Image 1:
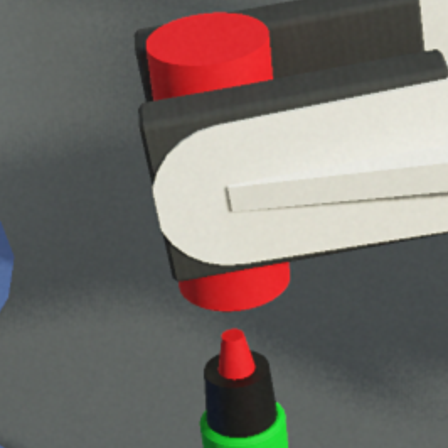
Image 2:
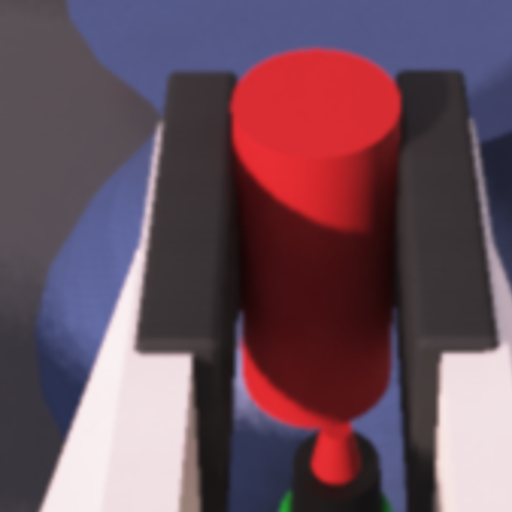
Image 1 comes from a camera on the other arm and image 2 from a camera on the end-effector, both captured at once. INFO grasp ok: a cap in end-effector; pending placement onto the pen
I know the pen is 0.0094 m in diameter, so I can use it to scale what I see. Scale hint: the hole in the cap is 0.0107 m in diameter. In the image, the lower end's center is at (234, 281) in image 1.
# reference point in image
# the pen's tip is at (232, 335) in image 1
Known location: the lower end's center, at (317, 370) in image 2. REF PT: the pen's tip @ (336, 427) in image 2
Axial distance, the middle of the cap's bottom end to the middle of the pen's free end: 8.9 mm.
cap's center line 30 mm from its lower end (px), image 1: (208, 51)
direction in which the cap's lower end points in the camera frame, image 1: [0.09, 0.79, 0.61]
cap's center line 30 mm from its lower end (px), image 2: (316, 116)
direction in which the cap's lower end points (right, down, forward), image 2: [-0.01, 0.83, 0.56]
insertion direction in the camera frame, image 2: [-0.01, 0.83, 0.56]
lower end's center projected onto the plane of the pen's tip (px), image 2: (317, 436)
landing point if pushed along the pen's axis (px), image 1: (241, 342)
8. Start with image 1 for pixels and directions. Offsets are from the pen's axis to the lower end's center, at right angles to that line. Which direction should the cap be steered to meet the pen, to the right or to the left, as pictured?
It should be steered to the left.
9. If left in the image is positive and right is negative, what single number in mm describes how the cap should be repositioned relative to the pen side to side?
+1.0 mm
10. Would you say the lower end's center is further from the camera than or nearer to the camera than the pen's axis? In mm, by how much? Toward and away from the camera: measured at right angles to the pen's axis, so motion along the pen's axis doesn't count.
nearer, 1.8 mm
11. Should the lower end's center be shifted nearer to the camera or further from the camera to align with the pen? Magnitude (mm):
further, 1.8 mm
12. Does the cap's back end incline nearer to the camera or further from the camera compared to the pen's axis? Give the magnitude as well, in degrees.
0 degrees
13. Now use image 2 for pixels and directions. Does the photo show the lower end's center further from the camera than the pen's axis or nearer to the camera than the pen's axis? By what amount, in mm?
nearer, 1.0 mm
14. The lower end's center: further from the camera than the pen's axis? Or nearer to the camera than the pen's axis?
nearer
